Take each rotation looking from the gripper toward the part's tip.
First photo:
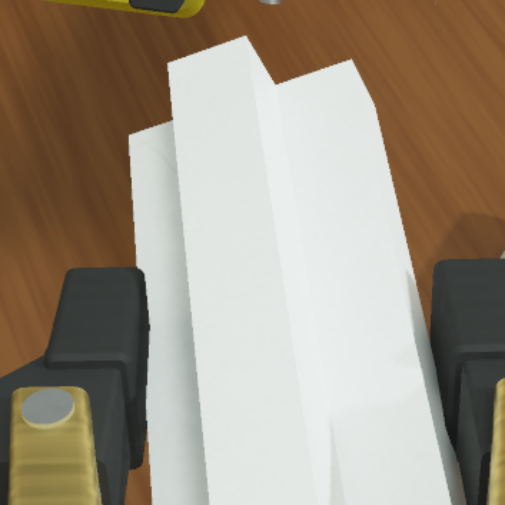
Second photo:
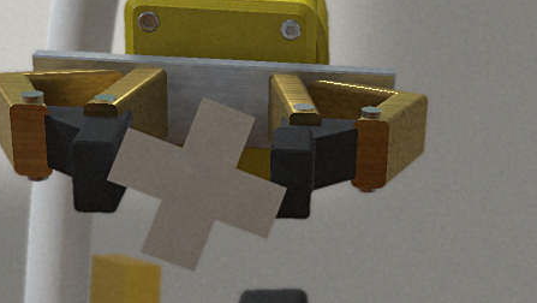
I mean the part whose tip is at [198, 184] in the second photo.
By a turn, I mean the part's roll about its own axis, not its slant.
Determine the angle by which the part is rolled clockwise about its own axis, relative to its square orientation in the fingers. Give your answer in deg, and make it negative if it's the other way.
-19.1
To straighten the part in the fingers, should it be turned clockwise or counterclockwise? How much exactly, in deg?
Clockwise, 19.1°
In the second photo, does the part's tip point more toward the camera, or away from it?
Toward
